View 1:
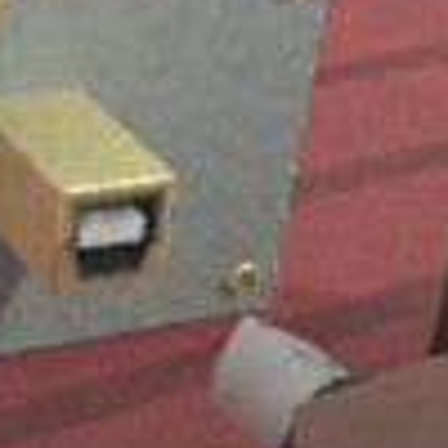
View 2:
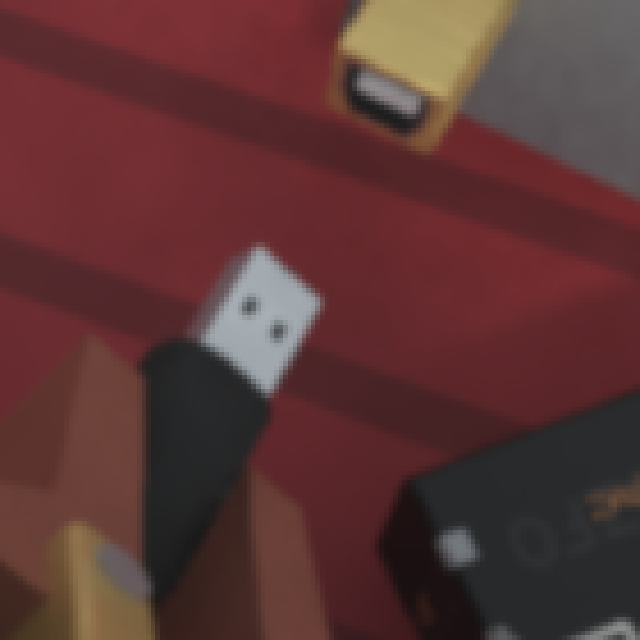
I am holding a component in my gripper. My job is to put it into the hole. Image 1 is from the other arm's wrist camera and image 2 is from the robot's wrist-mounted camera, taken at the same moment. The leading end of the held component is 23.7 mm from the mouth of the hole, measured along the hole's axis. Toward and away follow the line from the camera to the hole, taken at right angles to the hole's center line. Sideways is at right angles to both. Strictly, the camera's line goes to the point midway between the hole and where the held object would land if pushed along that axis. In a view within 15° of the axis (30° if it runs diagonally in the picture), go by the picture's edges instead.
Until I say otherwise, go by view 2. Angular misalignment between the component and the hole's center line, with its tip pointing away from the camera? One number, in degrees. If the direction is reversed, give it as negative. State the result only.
+5
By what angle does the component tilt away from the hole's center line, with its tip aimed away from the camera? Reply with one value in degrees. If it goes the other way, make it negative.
+5
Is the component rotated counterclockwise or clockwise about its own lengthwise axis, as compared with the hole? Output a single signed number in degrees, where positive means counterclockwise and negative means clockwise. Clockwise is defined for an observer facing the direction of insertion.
-29
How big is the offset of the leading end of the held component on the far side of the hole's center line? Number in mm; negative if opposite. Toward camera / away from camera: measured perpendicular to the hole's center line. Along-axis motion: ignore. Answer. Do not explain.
-1.0
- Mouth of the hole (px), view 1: [115, 236]
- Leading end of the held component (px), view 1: [252, 366]
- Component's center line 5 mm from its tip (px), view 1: [288, 395]
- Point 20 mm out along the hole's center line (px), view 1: [227, 352]
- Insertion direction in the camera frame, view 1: [-0.39, -0.53, 0.75]
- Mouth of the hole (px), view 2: [383, 102]
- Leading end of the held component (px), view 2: [269, 281]
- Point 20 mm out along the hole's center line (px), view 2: [287, 256]
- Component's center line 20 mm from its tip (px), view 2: [170, 450]
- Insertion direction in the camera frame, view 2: [0.51, -0.75, 0.41]
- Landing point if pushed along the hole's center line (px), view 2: [384, 96]
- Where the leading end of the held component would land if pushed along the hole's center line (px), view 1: [116, 227]
